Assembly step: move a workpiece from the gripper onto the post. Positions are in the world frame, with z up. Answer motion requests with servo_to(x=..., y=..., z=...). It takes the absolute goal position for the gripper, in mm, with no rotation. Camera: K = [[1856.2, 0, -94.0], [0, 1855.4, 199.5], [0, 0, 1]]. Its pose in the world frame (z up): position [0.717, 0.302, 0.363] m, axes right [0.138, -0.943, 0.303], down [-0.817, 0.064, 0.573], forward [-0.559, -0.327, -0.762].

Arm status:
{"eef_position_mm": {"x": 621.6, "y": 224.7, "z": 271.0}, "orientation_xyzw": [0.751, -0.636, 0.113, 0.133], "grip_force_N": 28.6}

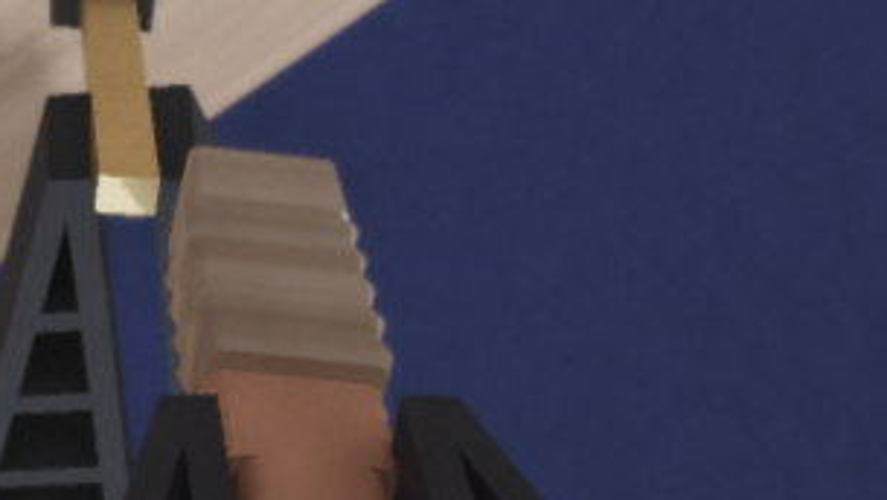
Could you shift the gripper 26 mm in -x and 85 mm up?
servo_to(x=595.6, y=224.7, z=356.0)

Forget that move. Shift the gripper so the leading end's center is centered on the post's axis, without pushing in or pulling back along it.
servo_to(x=619.5, y=235.4, z=267.1)
